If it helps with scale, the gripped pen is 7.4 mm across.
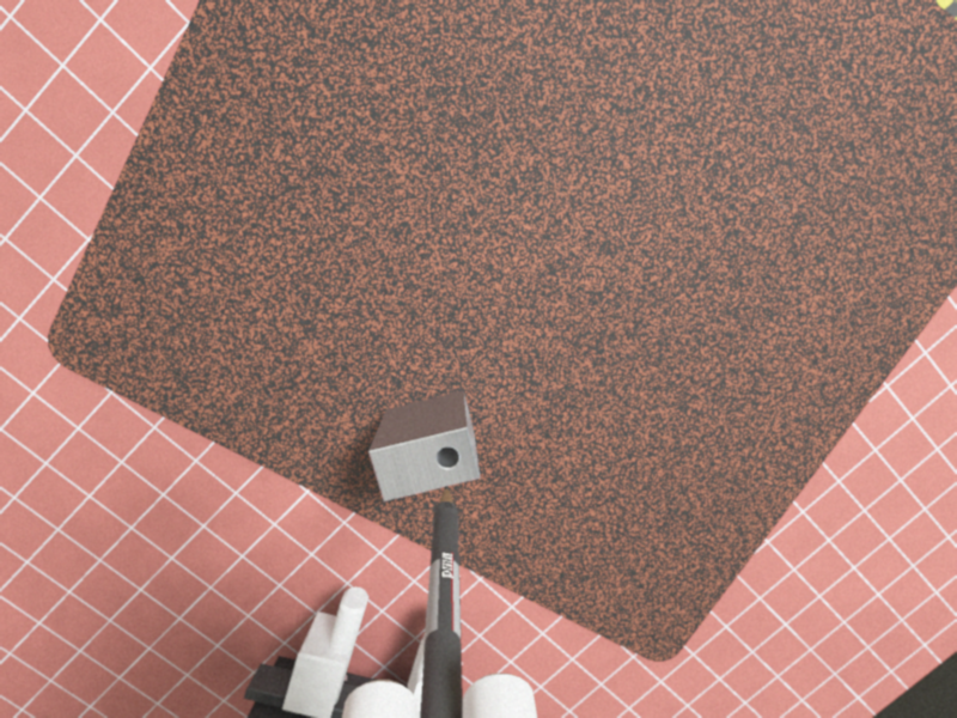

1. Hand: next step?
It's lined up and straight, so push it straight in.

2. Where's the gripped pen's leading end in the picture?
[446, 486]

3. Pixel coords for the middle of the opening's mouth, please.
[447, 457]

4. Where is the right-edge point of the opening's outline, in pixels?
[459, 457]

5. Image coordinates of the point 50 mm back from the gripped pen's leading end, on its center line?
[444, 581]

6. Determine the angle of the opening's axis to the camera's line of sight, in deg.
23°

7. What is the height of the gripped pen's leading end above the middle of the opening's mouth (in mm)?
23.4 mm

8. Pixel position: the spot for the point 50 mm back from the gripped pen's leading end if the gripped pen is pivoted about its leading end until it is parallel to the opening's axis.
[444, 582]

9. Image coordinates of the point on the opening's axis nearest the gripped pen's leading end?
[447, 485]

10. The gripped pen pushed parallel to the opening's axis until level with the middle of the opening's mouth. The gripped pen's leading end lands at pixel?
[446, 459]
